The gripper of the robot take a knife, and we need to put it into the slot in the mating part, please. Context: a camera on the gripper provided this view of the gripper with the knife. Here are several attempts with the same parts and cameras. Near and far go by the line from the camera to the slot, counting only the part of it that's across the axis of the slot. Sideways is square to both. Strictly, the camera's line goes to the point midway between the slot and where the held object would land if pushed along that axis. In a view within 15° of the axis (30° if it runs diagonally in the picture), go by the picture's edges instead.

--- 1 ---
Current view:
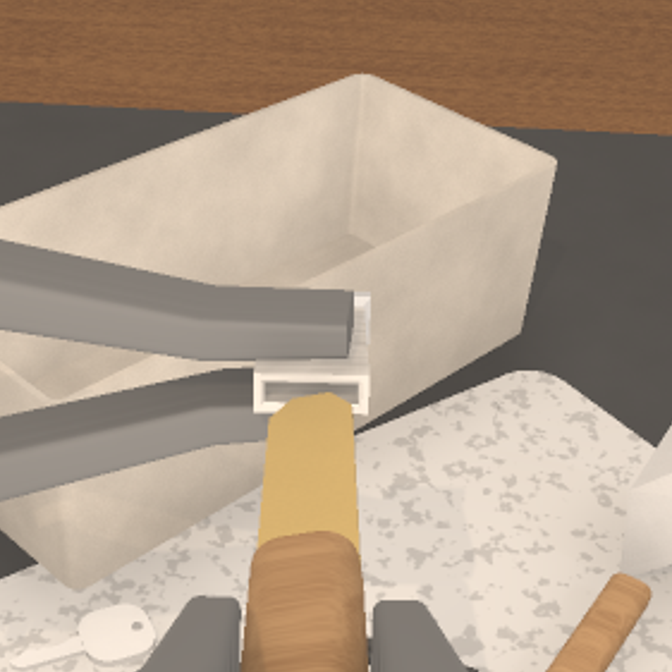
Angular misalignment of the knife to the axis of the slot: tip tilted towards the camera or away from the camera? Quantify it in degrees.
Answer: 0°
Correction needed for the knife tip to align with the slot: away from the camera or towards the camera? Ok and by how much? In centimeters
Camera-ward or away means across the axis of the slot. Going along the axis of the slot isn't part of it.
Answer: 0.0 cm

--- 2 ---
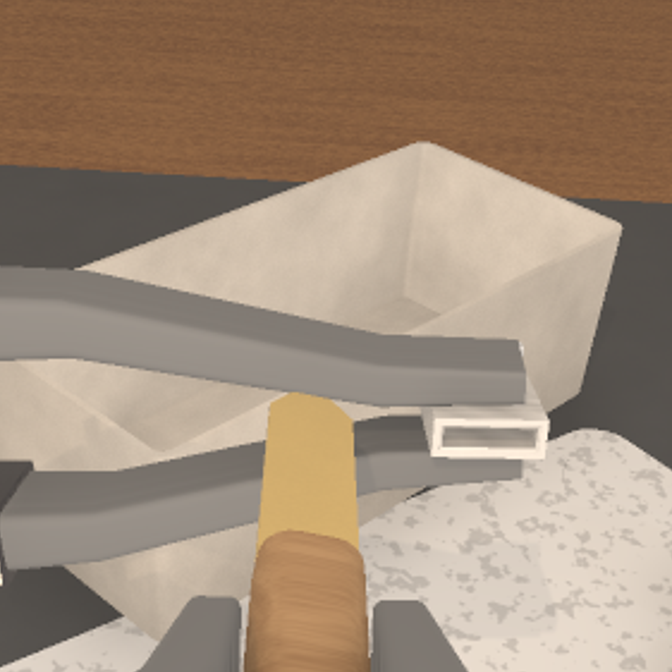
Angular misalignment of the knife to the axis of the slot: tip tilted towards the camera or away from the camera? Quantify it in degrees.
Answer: Towards, 3°
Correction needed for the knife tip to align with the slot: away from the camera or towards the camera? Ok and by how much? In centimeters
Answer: Away, 1.6 cm

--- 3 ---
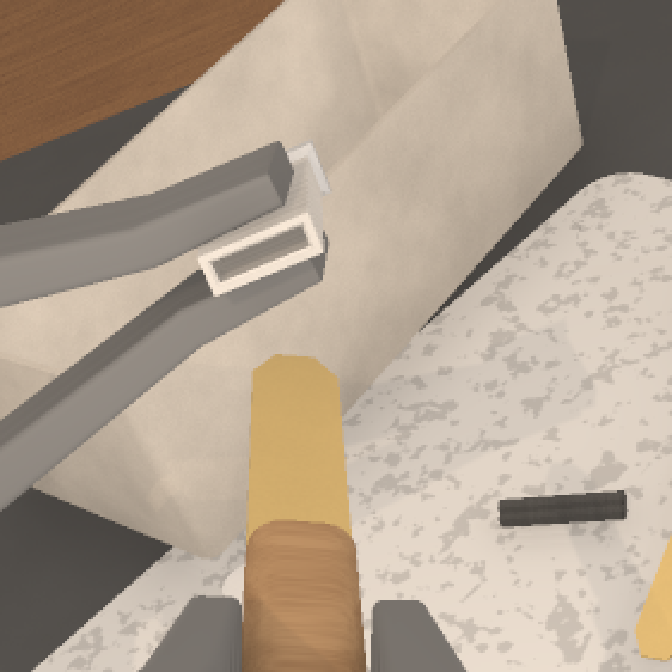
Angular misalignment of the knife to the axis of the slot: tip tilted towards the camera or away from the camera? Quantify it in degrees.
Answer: Towards, 3°
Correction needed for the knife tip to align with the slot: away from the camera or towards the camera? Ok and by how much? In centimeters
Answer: Towards, 1.6 cm

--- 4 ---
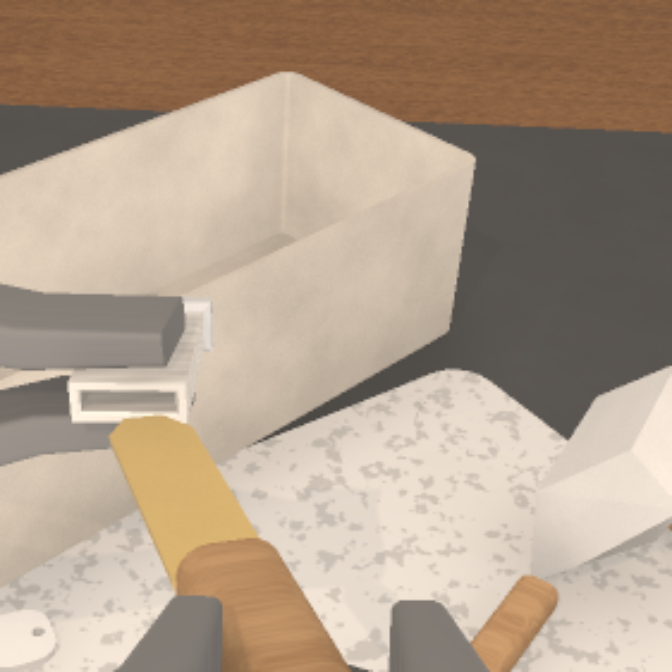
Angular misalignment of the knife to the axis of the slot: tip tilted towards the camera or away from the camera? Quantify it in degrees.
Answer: Away, 8°
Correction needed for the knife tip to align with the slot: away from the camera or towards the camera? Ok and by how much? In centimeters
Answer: Towards, 0.1 cm

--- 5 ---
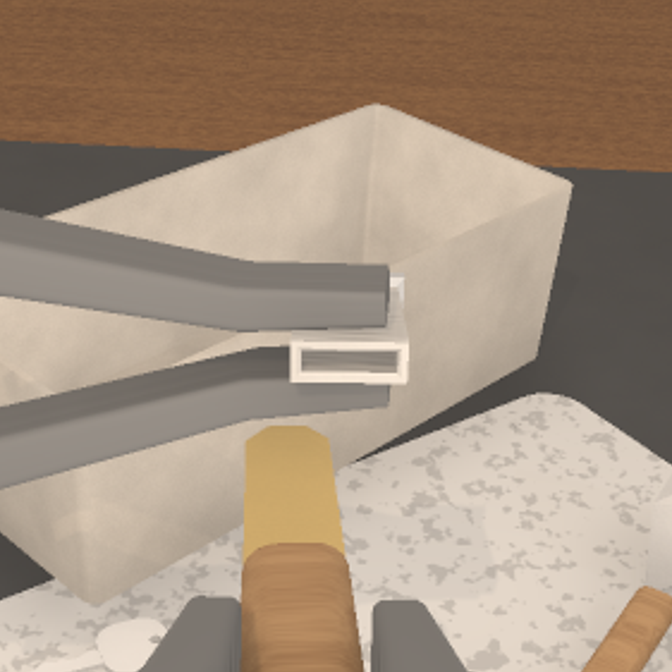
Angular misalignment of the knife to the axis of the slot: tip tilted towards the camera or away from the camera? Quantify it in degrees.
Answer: Away, 1°
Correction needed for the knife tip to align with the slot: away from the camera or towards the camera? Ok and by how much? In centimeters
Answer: Towards, 1.2 cm
